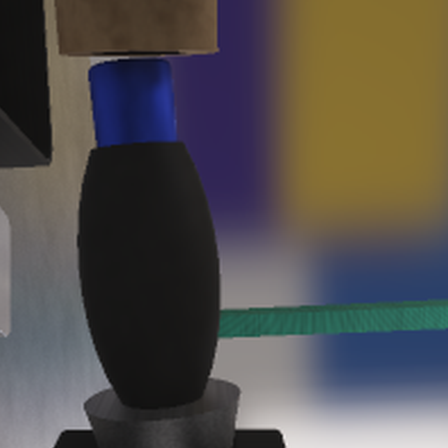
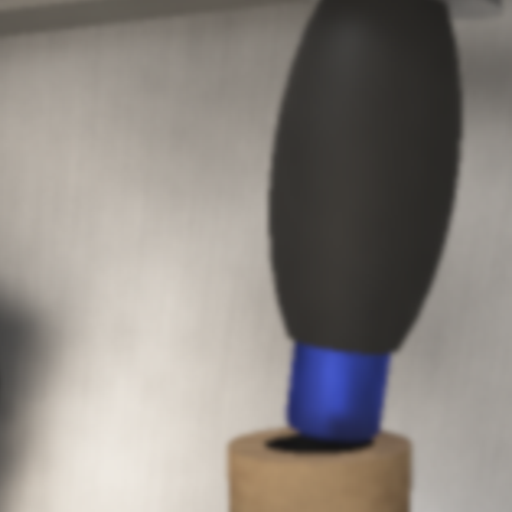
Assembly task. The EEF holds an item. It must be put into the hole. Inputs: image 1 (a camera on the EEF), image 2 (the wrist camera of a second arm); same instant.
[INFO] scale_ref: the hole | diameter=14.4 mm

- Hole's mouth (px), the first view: (138,53)
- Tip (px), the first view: (129,65)
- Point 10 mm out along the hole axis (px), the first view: (142,124)
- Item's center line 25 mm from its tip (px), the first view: (146,236)
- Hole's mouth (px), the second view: (319,443)
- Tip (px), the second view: (332,428)
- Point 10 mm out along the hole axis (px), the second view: (318,365)
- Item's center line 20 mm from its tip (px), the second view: (351,273)
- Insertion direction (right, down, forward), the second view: [0.00, 0.97, 0.23]
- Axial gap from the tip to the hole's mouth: 0.17 cm
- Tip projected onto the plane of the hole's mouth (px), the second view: (332,440)
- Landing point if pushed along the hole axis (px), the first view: (128,53)

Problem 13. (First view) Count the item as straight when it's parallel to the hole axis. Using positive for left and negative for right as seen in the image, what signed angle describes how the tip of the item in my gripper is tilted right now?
3°

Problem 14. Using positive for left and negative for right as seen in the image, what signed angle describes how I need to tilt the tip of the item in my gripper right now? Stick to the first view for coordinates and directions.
-3°

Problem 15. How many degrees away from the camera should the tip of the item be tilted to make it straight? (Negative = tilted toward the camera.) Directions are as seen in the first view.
-8°

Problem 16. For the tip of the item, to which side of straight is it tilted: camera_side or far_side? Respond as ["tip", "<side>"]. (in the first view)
["tip", "far_side"]

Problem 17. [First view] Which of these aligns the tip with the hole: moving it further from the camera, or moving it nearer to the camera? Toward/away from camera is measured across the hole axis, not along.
Further

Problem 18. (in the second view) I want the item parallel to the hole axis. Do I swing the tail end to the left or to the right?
Left

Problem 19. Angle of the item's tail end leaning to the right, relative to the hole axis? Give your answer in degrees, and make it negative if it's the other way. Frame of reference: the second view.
7
